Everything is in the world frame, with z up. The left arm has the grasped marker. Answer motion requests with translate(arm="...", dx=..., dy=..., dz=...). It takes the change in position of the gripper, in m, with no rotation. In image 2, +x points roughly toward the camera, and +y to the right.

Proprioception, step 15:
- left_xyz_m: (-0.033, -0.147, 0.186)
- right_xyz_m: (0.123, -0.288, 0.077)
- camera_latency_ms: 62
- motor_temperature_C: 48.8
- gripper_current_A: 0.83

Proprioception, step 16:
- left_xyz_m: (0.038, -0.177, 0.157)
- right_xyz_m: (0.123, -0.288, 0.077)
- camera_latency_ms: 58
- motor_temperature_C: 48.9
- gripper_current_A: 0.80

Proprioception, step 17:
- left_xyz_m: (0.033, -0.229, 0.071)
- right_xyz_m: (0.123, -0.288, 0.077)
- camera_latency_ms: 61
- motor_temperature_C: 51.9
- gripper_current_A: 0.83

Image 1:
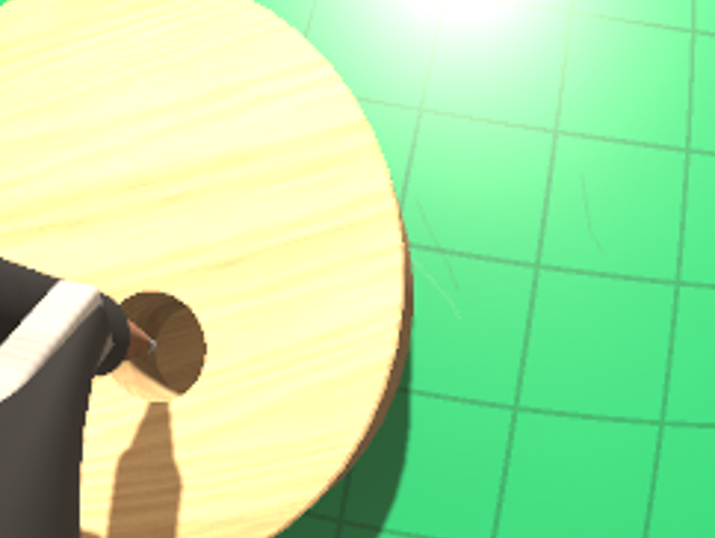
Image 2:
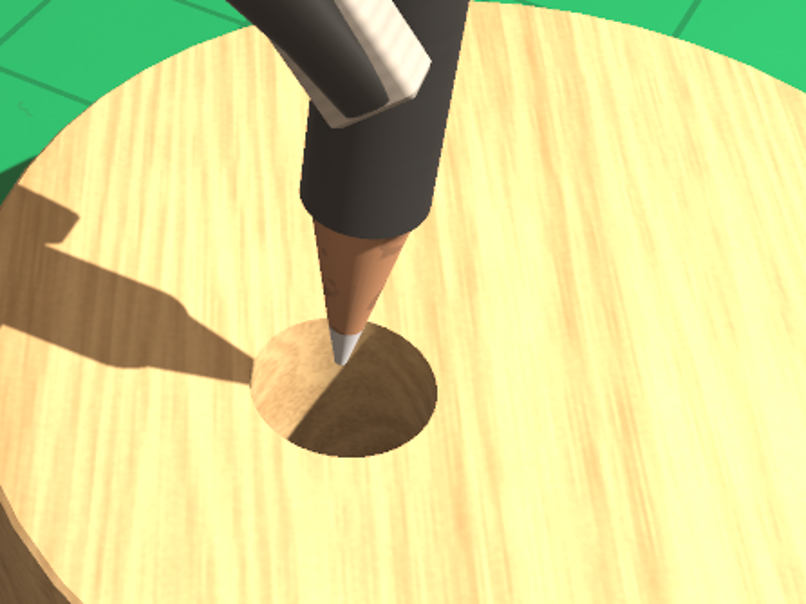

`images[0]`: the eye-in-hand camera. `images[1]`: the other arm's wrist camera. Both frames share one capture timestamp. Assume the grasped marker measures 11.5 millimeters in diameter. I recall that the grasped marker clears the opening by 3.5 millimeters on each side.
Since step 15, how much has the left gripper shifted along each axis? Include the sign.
(0.066, -0.082, -0.115)
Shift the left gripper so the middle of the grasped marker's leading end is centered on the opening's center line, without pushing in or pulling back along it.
translate(arm="left", dx=-0.003, dy=0.001, dz=0.000)
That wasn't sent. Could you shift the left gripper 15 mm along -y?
translate(arm="left", dx=0.000, dy=-0.015, dz=0.000)
